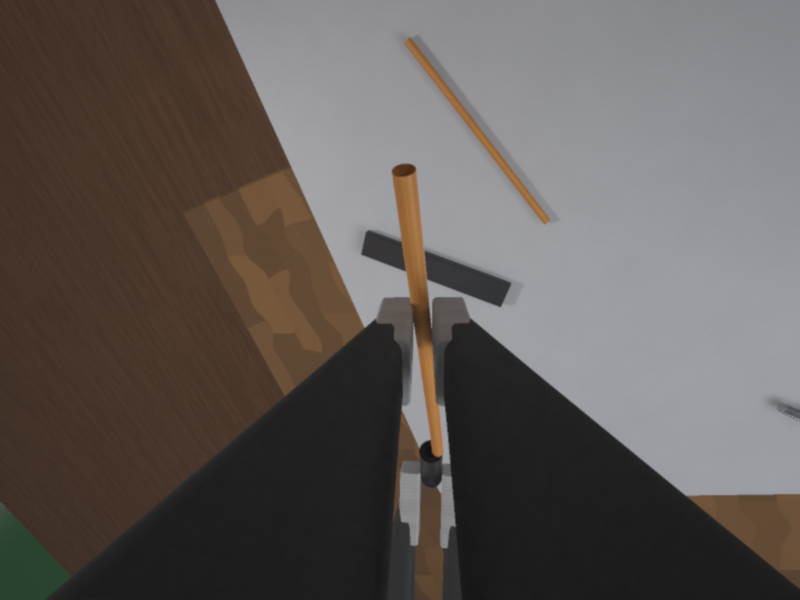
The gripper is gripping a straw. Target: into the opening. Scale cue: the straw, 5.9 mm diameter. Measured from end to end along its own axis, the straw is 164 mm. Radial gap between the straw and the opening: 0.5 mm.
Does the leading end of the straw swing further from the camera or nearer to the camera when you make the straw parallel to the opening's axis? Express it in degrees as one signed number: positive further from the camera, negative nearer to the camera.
0
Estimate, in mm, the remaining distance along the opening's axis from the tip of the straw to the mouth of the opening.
4.5 mm
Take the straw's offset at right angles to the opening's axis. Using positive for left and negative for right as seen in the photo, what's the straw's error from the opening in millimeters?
-3.7 mm
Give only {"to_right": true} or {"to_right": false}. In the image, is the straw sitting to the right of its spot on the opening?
{"to_right": true}
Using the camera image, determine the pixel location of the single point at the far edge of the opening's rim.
(431, 445)
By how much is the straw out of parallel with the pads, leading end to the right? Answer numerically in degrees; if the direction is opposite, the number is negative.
4
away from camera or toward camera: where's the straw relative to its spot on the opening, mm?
toward camera, 1.6 mm
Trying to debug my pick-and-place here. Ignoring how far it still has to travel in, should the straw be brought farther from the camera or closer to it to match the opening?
Farther
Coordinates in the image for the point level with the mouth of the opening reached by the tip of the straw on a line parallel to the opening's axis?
(438, 454)
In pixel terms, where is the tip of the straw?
(438, 451)
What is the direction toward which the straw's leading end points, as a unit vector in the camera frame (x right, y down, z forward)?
[0.11, 0.65, 0.75]
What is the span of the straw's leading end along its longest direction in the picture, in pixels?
11 px
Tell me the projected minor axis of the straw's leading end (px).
11 px
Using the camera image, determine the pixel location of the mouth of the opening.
(431, 451)
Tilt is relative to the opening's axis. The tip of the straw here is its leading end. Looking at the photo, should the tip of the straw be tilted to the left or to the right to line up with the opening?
To the left.
